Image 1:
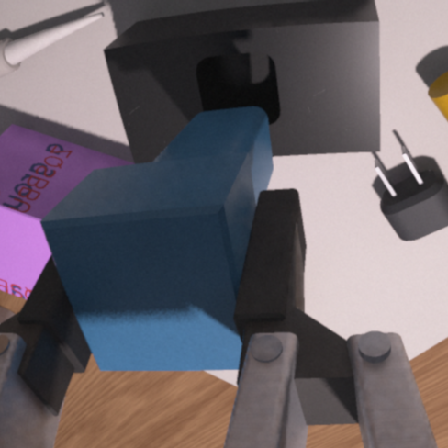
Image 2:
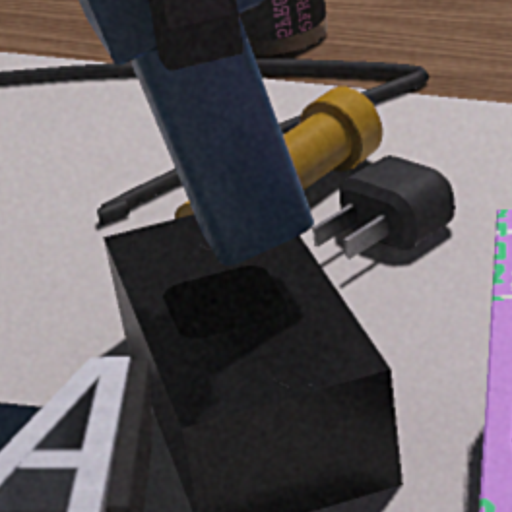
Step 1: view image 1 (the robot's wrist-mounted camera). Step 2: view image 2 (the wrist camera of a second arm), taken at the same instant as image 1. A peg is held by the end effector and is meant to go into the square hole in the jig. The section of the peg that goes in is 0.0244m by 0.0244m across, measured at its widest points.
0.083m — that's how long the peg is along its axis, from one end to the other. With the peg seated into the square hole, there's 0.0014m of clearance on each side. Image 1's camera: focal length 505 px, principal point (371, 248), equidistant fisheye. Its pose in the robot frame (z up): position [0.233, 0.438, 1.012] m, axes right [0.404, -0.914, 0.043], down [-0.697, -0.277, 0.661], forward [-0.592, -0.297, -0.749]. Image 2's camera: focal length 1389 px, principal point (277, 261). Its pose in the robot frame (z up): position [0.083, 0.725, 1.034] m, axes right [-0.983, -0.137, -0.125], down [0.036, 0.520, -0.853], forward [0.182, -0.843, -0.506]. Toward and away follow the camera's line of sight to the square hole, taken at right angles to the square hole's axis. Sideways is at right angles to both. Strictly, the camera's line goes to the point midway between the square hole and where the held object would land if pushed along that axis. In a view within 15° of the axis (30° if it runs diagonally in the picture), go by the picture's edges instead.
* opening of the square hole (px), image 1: (238, 91)
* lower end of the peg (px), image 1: (233, 146)
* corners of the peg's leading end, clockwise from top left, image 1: (190, 113), (266, 105), (275, 178), (203, 184)
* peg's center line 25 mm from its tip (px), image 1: (215, 175)
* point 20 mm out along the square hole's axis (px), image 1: (226, 118)
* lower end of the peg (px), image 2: (257, 226)
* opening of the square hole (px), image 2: (224, 300)
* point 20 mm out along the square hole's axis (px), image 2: (212, 229)
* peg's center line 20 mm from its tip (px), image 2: (229, 156)
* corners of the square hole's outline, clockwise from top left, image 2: (158, 288), (261, 261), (293, 313), (183, 343)
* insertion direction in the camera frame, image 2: [0.13, 0.85, 0.51]
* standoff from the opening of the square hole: 18.0 mm
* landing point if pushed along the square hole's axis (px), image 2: (266, 289)
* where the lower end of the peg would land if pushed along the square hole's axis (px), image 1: (242, 120)

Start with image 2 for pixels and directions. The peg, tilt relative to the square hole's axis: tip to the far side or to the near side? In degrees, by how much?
1.0° to the far side

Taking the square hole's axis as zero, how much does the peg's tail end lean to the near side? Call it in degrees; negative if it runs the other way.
1.0

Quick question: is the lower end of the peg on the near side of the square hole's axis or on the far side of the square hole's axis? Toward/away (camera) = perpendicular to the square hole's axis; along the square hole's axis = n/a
far side

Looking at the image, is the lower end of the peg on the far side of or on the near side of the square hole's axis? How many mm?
1.9 mm to the far side

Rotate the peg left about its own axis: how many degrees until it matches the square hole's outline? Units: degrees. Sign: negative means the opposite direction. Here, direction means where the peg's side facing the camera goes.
0.7

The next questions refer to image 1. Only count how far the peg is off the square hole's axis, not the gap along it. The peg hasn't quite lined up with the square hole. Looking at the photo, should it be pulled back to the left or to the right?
It should be pulled back to the left.

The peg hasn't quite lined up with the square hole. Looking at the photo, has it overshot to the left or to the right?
It has overshot to the right.
